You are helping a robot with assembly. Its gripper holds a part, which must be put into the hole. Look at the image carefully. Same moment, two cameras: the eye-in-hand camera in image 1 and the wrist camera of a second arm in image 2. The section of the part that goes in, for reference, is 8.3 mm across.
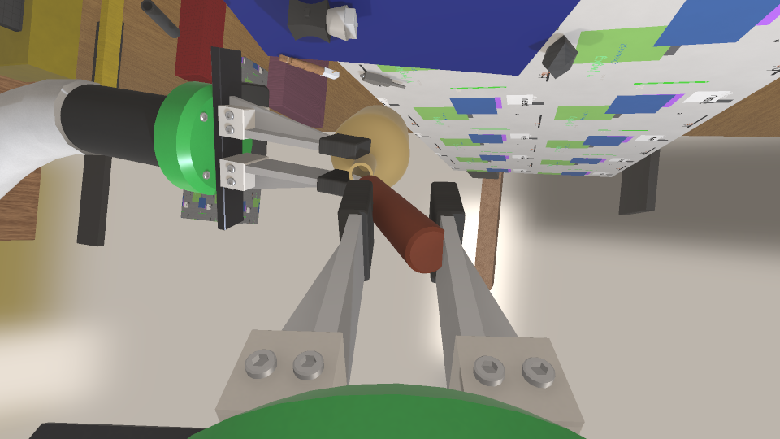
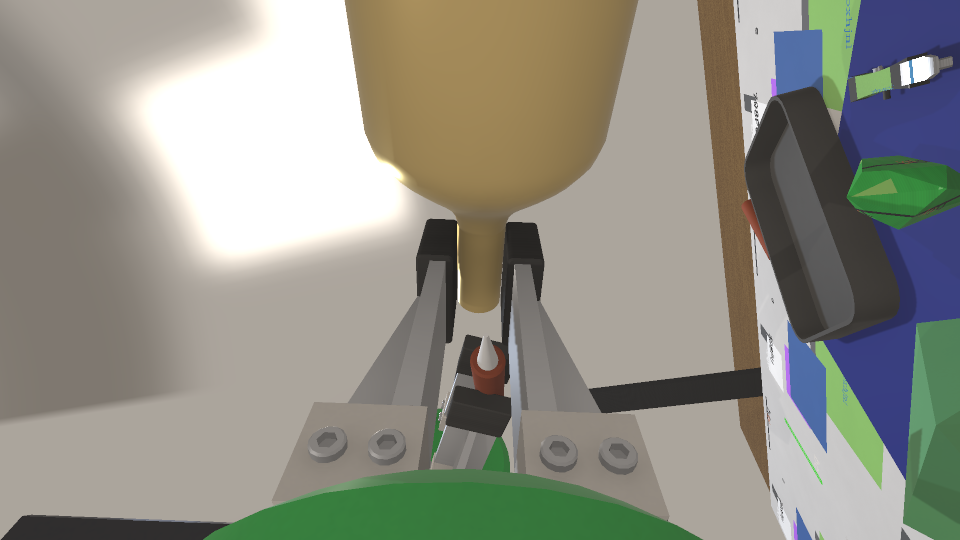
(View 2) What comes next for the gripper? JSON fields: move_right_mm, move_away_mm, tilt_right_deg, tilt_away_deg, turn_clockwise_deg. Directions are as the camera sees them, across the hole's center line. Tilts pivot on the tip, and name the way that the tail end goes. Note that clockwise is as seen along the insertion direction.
{"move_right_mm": -2.9, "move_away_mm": 1.9, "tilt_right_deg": -3, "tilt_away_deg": -19, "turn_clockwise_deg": 0}
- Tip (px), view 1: (353, 176)
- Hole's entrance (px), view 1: (360, 174)
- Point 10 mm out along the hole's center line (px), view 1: (358, 179)
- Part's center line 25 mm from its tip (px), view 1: (366, 188)
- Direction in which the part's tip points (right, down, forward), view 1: [-0.30, -0.32, 0.90]
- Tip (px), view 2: (485, 335)
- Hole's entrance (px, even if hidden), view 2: (478, 297)
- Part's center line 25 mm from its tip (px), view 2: (487, 357)
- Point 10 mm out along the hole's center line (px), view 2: (478, 318)
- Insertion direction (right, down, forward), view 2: [0.03, -0.72, -0.69]
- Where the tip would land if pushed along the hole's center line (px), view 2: (487, 302)
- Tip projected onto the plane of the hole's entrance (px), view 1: (357, 168)
